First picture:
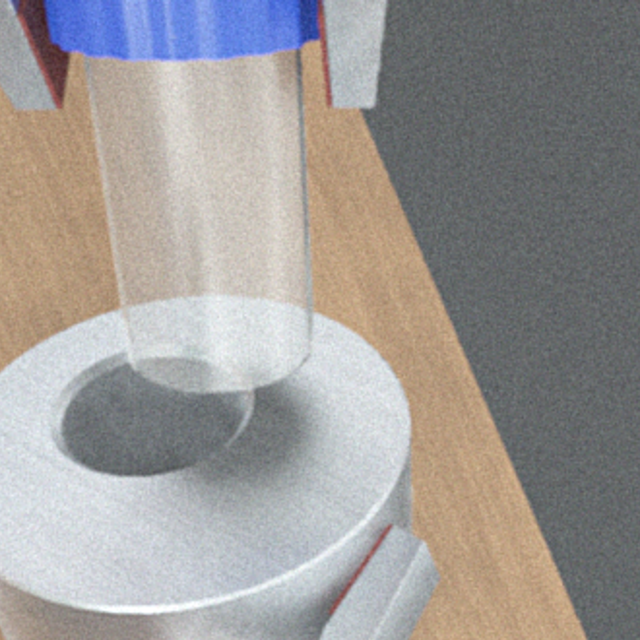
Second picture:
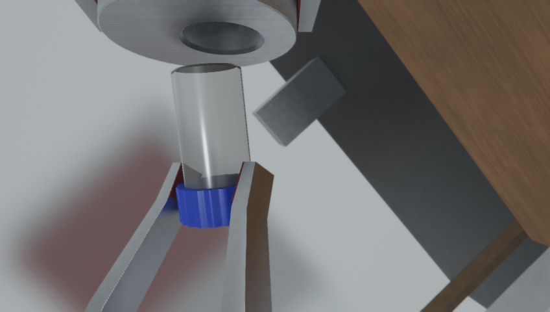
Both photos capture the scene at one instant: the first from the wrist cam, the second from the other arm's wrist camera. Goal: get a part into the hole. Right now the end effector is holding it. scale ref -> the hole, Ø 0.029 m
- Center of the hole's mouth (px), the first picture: x=152, y=406
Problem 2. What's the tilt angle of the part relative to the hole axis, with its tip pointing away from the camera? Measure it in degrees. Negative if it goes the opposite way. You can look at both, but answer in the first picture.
-10.6
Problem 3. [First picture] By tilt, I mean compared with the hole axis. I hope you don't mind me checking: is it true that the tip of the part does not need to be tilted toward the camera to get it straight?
Yes
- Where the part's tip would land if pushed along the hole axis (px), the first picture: x=230, y=392
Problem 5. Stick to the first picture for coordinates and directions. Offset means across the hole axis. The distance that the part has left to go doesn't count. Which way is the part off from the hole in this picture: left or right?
right
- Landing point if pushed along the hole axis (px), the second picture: x=206, y=49
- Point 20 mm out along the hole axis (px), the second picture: x=221, y=92
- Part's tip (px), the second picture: x=206, y=68
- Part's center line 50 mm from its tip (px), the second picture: x=220, y=189
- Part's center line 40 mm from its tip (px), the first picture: x=196, y=83
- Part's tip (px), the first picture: x=223, y=353
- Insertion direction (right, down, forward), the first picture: [0.02, 0.72, 0.70]
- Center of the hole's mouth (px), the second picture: x=222, y=40
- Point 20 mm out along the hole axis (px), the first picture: x=126, y=301
